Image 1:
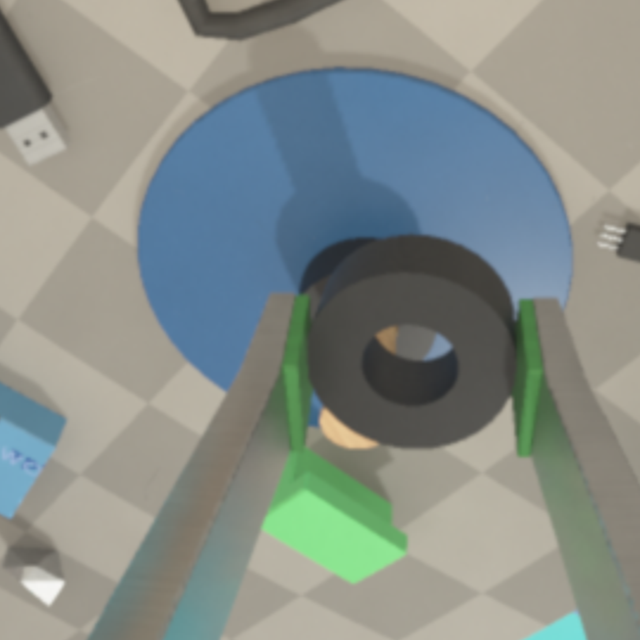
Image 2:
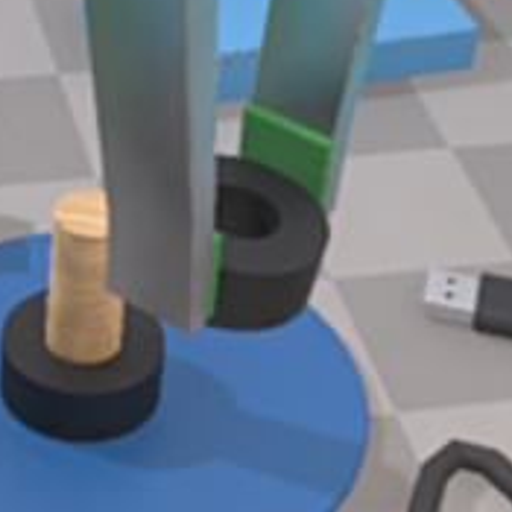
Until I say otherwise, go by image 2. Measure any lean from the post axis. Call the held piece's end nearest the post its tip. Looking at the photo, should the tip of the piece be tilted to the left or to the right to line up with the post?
To the right.
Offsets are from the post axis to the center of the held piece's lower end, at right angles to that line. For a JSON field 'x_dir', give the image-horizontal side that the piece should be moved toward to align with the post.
left
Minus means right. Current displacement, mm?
-26.0 mm
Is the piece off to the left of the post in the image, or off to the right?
It's off to the right.
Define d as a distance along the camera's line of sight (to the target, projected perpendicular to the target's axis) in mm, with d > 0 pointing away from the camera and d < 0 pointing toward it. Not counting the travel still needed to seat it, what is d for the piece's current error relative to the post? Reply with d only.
-31.4
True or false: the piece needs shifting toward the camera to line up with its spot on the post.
False
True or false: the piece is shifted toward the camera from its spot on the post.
True
